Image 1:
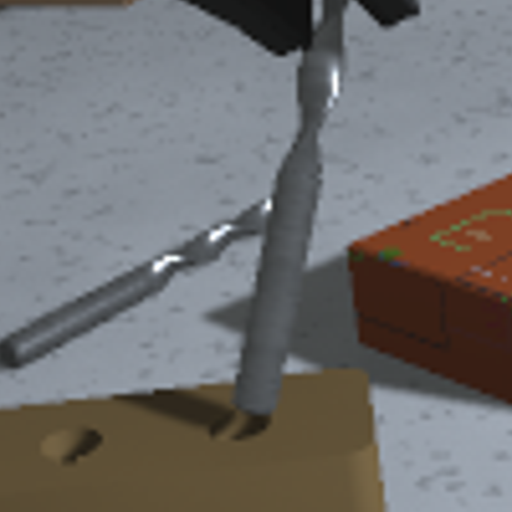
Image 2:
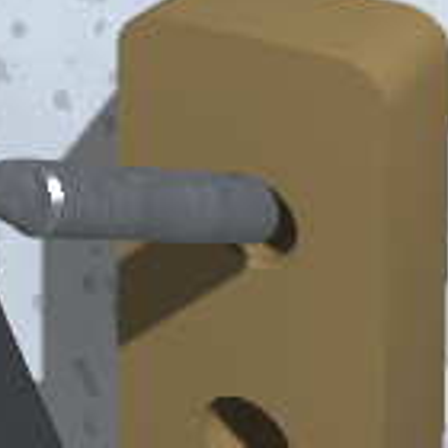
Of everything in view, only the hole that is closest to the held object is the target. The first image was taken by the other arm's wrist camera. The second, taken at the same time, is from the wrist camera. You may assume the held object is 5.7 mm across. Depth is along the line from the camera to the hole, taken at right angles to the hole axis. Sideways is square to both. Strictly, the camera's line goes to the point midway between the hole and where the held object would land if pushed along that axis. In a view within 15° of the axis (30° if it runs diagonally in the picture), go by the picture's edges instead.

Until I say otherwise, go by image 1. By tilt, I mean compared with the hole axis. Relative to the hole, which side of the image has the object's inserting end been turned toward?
Left

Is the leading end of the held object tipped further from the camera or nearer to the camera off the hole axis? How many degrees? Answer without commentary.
Nearer, 10°

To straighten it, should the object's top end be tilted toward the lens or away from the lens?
Toward the lens, 10 degrees.

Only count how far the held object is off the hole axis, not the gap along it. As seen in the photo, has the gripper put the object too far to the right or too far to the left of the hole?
It has put it too far to the right.

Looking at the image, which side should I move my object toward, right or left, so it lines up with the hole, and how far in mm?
Left, 2 mm

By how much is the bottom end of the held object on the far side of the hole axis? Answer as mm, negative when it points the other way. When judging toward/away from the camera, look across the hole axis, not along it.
-1
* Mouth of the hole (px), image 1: (236, 424)
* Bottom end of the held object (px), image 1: (253, 409)
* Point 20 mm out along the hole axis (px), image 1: (213, 278)
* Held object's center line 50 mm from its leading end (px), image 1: (333, 12)
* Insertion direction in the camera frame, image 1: [0.10, 0.93, 0.36]
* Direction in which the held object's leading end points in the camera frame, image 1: [-0.21, 0.97, 0.14]
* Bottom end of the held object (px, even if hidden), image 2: (250, 209)
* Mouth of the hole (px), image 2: (248, 220)
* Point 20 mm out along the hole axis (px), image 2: (148, 313)
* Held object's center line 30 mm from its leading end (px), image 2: (29, 197)
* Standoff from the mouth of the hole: 2 mm
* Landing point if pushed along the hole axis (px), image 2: (261, 199)
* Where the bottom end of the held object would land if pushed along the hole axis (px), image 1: (255, 426)
